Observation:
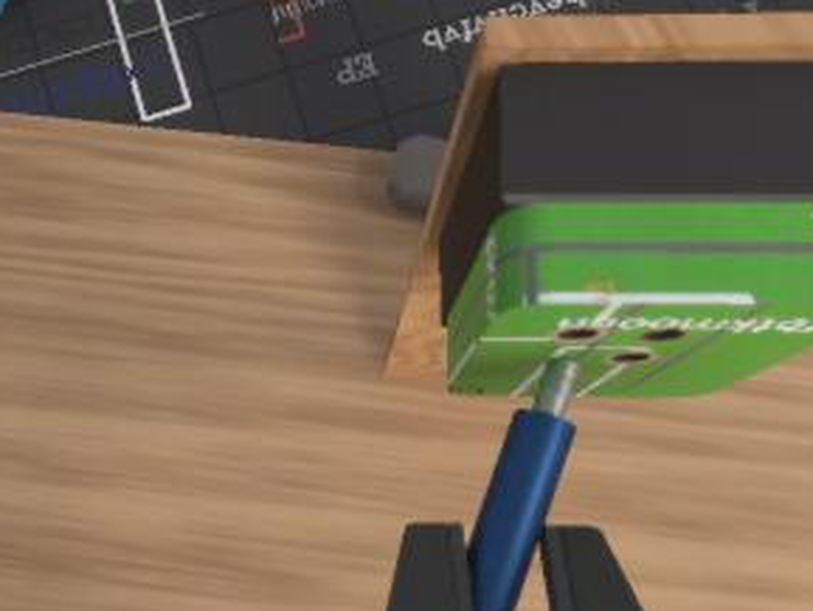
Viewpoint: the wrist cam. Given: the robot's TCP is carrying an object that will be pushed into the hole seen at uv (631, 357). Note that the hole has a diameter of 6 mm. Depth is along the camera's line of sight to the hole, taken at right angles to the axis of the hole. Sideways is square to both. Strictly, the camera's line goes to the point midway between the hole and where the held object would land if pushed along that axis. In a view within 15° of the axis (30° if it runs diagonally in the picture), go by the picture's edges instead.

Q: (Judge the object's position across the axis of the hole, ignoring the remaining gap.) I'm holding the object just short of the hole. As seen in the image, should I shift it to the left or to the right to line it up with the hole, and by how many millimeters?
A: To the right, 10 mm
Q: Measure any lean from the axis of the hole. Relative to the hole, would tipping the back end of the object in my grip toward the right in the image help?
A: Yes
